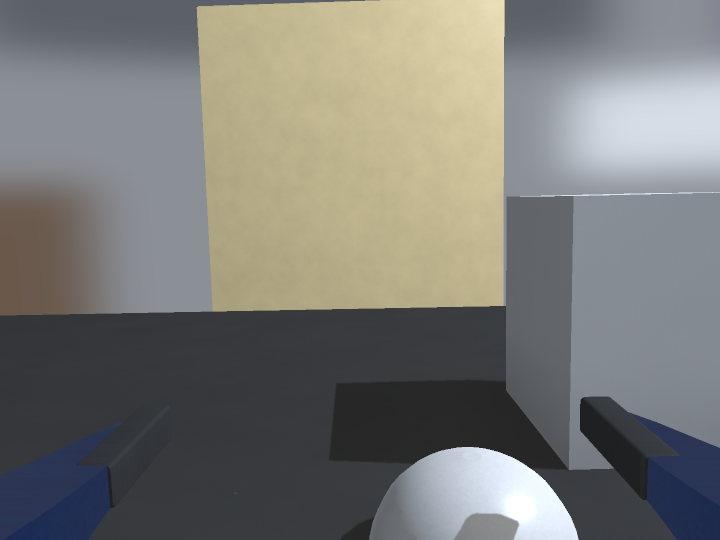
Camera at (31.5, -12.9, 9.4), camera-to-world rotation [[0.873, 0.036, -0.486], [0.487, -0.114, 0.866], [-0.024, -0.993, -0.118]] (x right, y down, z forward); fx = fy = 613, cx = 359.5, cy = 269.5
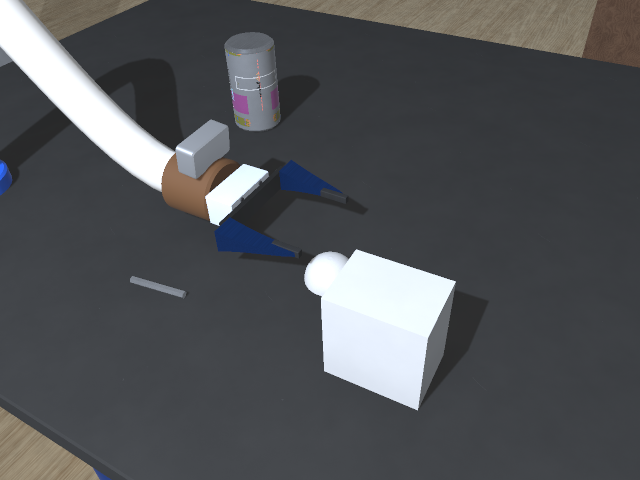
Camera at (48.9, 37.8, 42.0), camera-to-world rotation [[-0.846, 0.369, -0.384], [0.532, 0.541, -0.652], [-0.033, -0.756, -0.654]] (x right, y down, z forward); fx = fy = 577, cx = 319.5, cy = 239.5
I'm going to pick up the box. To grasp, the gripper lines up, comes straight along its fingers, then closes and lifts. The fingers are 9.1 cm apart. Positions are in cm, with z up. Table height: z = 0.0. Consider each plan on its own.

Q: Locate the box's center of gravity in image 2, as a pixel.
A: (386, 328)

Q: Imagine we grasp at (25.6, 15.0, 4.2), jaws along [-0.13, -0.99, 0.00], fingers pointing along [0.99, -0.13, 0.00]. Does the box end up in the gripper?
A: No

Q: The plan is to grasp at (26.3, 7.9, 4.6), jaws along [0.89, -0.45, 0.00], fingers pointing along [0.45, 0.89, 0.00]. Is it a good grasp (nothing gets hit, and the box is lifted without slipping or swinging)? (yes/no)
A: no
